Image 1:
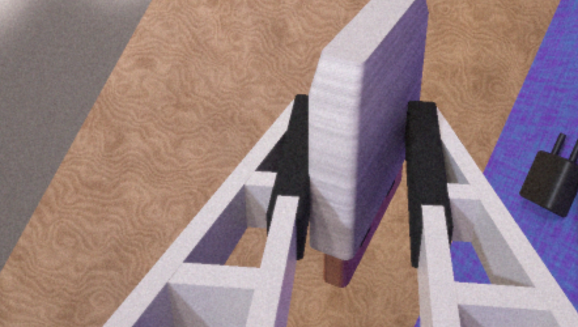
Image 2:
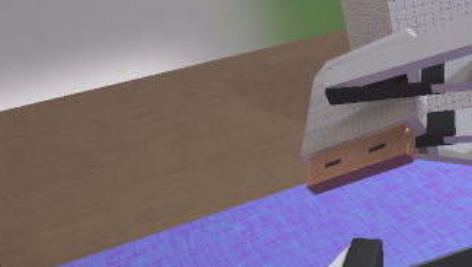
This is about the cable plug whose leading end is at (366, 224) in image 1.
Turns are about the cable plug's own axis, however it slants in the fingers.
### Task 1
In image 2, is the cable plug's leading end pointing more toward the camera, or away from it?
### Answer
toward

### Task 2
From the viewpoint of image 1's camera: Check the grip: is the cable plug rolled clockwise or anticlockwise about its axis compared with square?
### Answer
clockwise

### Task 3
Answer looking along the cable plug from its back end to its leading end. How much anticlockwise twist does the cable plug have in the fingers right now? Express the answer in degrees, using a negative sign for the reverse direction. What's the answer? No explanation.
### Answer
-20.0

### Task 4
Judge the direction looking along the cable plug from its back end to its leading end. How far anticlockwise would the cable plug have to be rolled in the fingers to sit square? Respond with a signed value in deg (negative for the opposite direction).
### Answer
20.0
